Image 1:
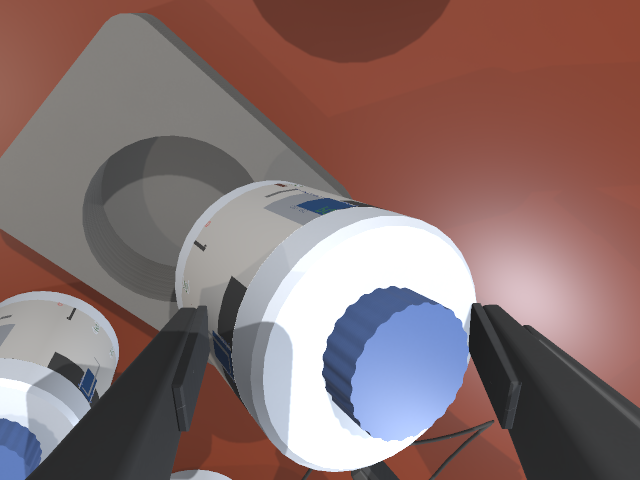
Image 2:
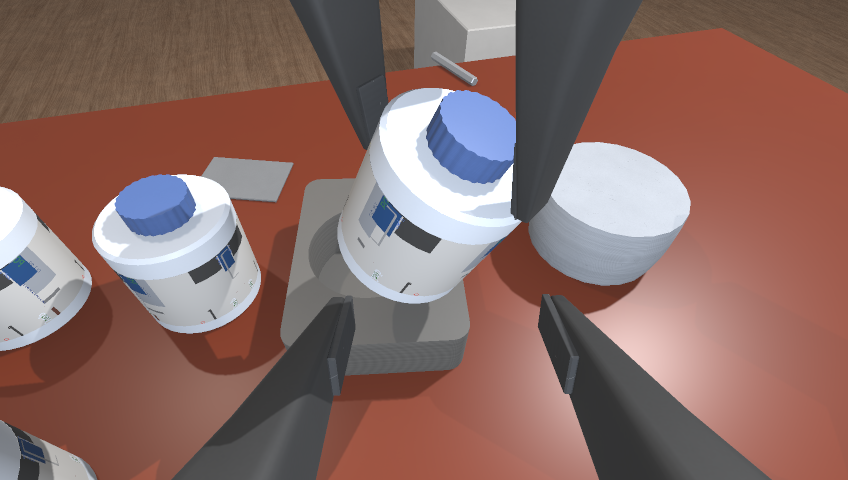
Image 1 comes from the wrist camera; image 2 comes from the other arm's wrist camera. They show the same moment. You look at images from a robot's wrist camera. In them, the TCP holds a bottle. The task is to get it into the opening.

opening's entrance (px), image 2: [369, 247]

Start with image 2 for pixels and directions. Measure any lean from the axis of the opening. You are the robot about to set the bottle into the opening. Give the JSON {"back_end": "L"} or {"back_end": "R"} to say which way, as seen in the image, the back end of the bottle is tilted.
{"back_end": "R"}

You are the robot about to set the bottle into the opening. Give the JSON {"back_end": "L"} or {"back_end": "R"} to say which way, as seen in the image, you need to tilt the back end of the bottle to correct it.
{"back_end": "L"}

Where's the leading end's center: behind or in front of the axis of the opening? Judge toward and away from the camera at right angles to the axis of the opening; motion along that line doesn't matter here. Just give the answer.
in front

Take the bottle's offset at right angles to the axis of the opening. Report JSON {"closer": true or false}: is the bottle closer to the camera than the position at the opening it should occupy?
{"closer": true}
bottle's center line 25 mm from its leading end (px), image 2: [422, 214]
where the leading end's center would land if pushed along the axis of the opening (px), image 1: [261, 233]
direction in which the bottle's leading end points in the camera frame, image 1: [-0.47, -0.21, 0.86]

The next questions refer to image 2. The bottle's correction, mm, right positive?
-18 mm
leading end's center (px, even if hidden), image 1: [267, 272]
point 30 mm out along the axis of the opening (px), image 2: [366, 211]
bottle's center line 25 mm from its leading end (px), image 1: [299, 295]
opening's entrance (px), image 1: [176, 224]
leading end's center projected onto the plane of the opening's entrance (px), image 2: [403, 285]
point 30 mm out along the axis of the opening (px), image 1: [168, 256]
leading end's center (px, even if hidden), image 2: [403, 242]

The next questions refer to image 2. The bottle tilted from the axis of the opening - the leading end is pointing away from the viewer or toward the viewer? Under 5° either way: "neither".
away
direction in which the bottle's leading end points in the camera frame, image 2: [-0.38, 0.51, 0.77]

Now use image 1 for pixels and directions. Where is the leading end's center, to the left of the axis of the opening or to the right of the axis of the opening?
right

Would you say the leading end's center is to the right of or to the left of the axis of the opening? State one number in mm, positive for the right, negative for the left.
34
